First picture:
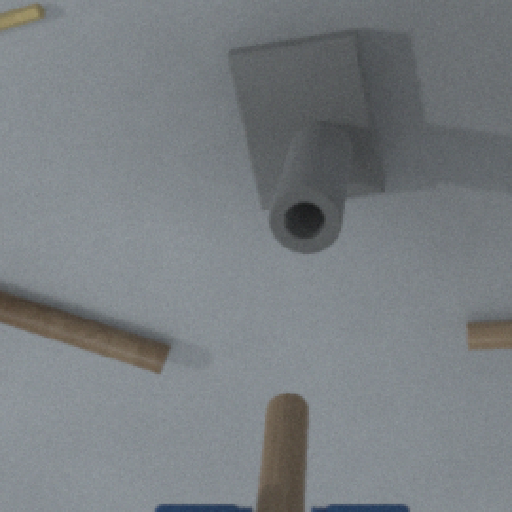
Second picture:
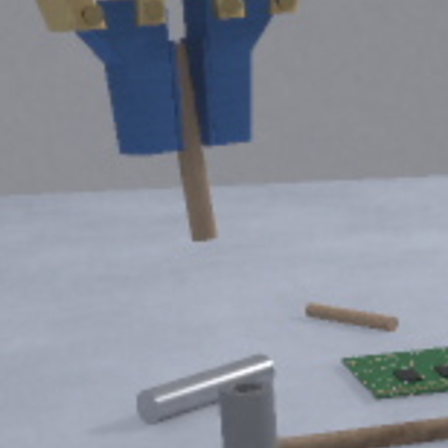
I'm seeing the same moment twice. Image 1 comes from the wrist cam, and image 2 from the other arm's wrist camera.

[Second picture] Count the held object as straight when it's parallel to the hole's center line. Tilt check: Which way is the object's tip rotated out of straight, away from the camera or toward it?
The tip is rotated 2° toward the camera.
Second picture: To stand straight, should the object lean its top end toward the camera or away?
toward
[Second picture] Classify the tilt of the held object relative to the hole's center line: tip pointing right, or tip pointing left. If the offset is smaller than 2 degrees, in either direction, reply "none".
right
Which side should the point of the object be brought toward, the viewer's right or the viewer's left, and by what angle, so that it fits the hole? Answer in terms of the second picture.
The viewer's left, 5°
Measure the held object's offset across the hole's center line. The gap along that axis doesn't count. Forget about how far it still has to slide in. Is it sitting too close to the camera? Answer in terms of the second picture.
No
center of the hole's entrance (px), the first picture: (305, 221)
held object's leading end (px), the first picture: (287, 410)
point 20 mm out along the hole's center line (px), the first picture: (292, 279)
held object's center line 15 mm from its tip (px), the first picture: (281, 494)
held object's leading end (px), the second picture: (204, 239)
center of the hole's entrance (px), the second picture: (246, 387)
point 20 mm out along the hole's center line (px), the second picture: (239, 303)
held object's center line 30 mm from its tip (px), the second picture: (183, 112)
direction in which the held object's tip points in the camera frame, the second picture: [0.17, 0.97, 0.16]
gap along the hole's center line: 34 mm
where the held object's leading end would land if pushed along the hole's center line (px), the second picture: (215, 377)
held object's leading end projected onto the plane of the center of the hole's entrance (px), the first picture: (310, 287)
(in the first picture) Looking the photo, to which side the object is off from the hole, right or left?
Right
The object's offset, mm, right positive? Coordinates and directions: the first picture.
3 mm
